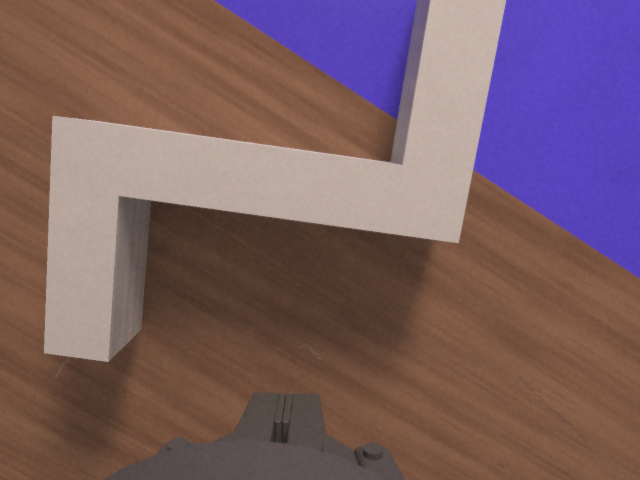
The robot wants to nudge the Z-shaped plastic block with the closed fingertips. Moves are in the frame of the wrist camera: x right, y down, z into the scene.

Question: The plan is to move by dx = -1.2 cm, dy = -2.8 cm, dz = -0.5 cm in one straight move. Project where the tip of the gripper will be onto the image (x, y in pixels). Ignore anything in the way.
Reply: (240, 329)

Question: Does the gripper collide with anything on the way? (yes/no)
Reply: no

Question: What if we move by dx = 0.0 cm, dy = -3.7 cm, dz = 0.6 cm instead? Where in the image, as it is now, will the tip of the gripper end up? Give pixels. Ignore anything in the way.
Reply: (287, 293)

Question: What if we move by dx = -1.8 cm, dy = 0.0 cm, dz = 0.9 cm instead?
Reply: (231, 412)

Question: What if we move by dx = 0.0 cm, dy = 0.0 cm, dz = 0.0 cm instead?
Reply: (285, 422)
